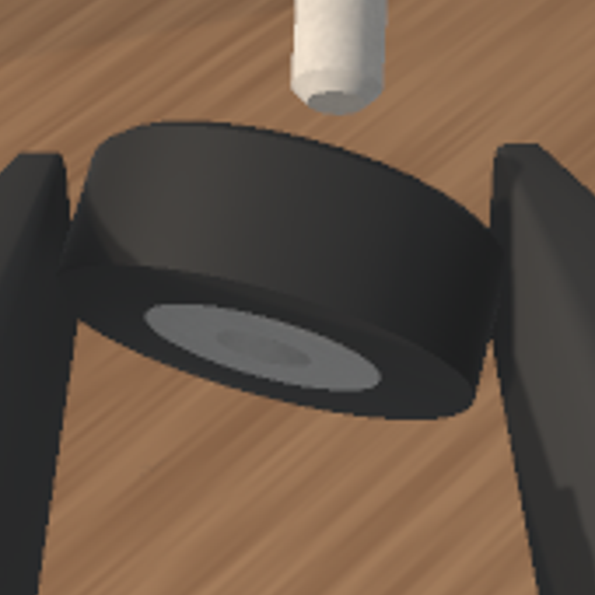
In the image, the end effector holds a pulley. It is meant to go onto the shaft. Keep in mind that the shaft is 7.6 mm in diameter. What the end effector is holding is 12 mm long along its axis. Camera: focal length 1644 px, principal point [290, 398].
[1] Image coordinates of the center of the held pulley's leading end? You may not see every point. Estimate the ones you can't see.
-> [300, 213]
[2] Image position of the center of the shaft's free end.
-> [336, 103]
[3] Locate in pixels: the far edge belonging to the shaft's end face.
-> [335, 114]
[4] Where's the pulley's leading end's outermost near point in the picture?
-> [302, 132]
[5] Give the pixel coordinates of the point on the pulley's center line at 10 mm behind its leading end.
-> [268, 328]
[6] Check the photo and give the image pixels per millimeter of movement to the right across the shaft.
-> 12.1
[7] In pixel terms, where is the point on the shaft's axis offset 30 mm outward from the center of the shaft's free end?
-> [317, 457]
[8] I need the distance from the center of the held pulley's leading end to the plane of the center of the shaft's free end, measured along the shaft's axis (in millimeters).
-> 10
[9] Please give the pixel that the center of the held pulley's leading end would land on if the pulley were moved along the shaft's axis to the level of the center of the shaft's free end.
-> [307, 96]
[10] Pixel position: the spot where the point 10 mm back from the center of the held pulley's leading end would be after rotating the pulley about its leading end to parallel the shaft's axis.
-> [293, 332]
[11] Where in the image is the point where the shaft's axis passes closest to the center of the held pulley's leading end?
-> [329, 218]
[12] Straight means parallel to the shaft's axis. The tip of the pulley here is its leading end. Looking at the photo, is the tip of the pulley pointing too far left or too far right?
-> It's pointing too far right.
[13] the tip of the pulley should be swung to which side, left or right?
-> left
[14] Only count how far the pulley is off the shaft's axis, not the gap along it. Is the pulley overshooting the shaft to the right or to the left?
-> left
